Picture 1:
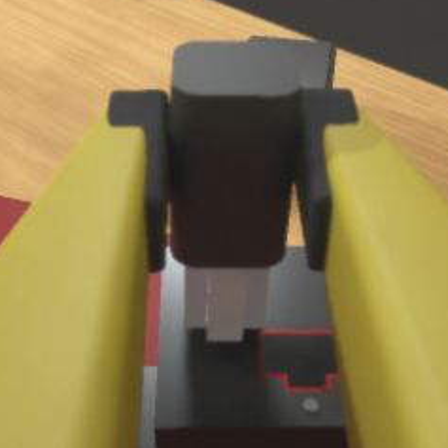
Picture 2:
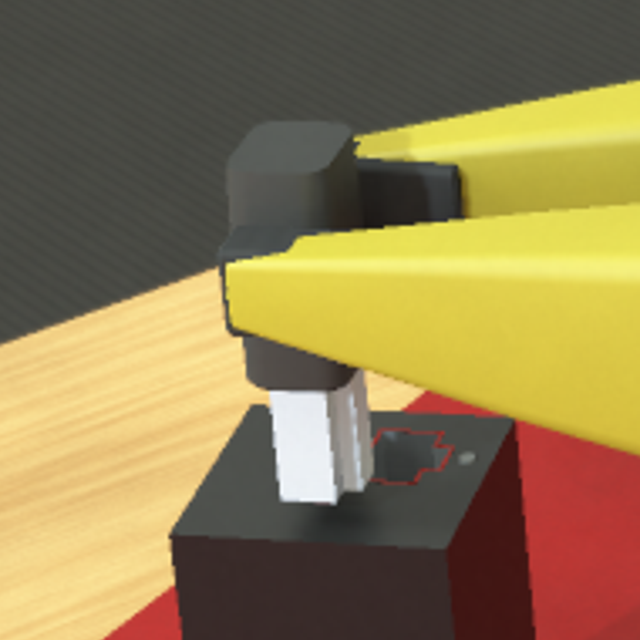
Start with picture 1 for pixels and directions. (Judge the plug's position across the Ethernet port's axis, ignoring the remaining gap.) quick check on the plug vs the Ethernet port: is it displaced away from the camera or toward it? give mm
away from the camera, 4.2 mm
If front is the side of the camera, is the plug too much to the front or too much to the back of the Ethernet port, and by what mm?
Too much to the back, 4.2 mm.
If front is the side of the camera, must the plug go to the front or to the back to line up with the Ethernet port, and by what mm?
To the front, 4.2 mm.
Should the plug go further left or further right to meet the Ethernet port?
right
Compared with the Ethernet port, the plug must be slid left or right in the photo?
Right
